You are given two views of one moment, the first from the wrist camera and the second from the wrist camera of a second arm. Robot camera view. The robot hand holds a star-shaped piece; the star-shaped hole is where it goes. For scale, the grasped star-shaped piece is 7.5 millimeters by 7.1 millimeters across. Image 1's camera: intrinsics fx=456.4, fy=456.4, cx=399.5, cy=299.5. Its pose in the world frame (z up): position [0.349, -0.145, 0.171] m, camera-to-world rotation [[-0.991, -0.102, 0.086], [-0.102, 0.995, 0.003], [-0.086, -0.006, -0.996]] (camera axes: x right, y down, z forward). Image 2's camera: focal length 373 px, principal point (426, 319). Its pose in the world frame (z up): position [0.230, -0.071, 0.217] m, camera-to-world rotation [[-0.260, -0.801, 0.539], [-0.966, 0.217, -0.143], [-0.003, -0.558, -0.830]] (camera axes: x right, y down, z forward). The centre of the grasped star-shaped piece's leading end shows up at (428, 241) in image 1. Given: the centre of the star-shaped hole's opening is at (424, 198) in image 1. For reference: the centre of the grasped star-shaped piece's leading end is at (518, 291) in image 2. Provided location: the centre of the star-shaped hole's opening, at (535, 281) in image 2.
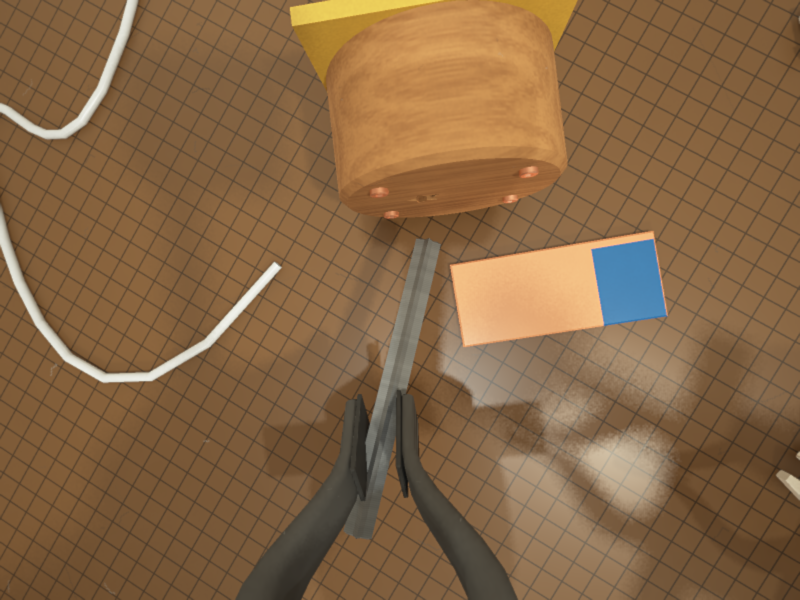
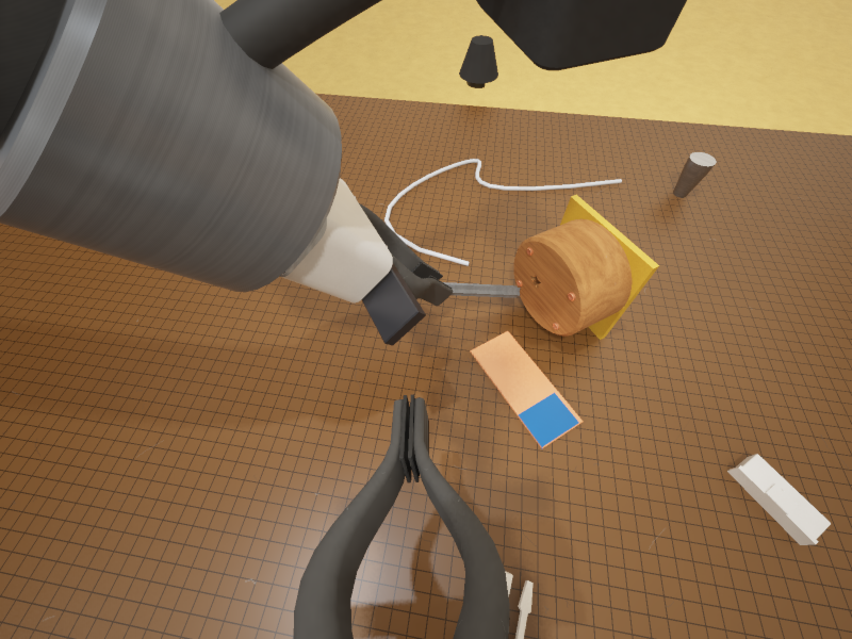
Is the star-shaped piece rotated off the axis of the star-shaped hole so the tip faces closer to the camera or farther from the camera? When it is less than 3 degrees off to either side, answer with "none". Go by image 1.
Farther
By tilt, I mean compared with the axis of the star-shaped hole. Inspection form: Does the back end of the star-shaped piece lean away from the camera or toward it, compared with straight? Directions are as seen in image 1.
The back end leans 14° toward the camera.
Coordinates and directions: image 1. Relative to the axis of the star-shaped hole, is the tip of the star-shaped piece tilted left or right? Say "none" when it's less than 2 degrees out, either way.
Right
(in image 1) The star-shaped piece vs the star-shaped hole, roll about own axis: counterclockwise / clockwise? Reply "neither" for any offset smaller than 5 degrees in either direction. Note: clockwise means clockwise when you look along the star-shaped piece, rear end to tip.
Clockwise
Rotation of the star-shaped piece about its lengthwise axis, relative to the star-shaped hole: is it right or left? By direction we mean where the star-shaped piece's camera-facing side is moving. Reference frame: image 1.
Right
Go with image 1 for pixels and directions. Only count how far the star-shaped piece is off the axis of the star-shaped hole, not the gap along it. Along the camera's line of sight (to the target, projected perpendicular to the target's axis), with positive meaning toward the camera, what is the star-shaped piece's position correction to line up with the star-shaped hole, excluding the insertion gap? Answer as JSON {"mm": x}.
{"mm": 3.3}
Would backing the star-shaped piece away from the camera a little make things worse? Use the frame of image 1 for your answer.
Yes
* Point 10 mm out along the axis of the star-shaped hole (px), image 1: (427, 232)
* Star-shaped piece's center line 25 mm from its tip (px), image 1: (409, 321)
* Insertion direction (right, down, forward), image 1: [-0.11, -0.99, 0.02]
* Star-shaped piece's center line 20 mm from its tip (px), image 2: (488, 290)
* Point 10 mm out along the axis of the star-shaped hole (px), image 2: (522, 287)
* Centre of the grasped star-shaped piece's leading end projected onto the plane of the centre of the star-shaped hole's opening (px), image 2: (534, 284)
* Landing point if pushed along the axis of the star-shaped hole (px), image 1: (424, 201)
